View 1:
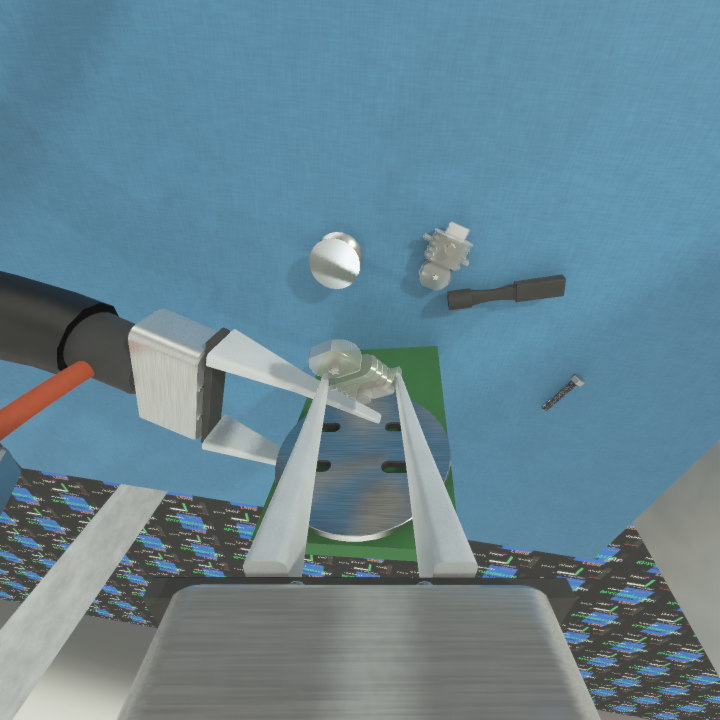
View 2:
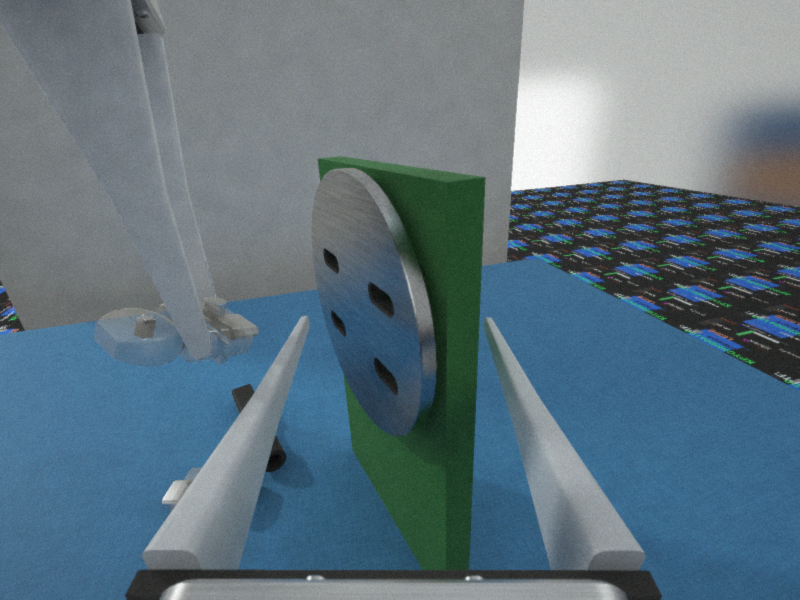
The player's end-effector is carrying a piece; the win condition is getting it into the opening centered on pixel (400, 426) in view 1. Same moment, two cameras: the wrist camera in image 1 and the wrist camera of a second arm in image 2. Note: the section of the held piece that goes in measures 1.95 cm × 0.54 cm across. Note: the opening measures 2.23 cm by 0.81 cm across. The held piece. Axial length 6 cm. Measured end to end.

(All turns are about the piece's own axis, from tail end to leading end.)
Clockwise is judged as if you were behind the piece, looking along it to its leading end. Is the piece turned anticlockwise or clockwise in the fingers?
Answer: Clockwise

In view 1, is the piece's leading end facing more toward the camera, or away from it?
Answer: Away
